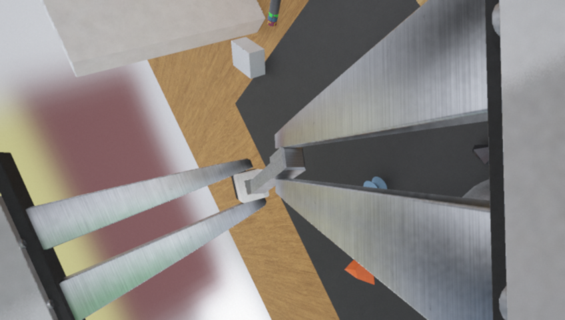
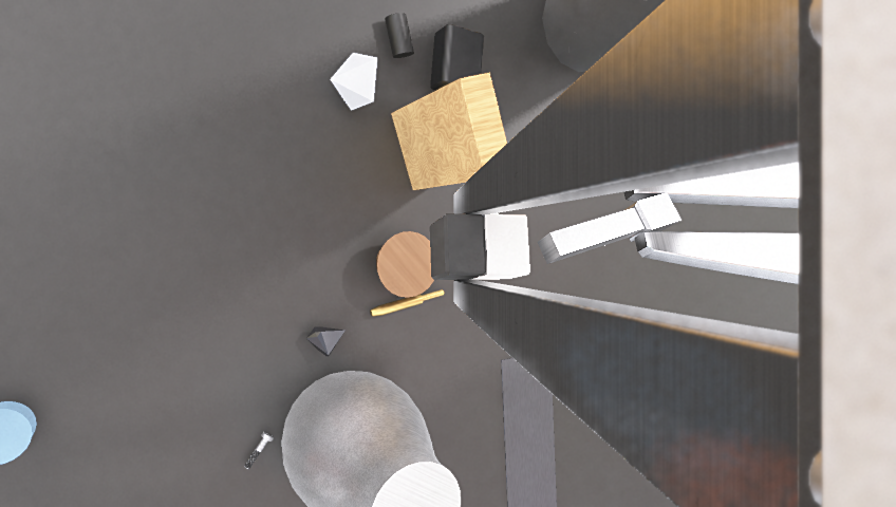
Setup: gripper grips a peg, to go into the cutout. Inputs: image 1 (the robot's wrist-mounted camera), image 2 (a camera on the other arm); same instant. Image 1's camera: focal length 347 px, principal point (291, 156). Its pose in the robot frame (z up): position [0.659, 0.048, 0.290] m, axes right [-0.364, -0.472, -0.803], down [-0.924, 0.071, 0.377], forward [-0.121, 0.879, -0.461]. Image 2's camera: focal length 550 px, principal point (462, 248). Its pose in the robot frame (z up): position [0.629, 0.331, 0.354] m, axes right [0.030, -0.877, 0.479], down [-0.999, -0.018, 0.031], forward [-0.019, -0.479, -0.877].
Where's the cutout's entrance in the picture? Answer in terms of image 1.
(253, 186)

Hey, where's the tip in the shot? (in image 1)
(257, 187)

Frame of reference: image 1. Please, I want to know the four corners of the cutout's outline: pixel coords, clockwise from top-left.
(244, 180), (258, 177), (261, 191), (247, 194)

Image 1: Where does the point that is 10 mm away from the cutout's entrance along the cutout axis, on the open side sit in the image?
(256, 187)

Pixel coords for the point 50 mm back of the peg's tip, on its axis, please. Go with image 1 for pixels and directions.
(291, 159)

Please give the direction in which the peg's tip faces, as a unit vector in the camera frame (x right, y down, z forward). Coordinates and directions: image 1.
[-0.39, 0.32, 0.86]

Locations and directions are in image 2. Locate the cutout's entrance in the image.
(516, 248)

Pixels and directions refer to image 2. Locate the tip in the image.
(548, 248)

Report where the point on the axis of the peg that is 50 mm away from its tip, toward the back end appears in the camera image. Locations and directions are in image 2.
(659, 213)

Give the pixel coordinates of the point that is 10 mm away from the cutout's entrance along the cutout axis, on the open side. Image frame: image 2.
(547, 248)

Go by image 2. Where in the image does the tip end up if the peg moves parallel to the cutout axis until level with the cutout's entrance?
(516, 248)

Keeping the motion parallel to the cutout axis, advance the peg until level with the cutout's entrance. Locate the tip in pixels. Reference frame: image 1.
(253, 186)

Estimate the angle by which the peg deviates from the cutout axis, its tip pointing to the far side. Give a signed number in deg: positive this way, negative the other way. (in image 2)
-12.4

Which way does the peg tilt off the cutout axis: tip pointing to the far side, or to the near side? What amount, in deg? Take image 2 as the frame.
Near side, 12.4°

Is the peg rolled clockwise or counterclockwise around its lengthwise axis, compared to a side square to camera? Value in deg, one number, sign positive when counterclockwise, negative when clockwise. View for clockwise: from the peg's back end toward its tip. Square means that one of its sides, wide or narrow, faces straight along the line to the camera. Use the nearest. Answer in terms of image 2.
-11.0
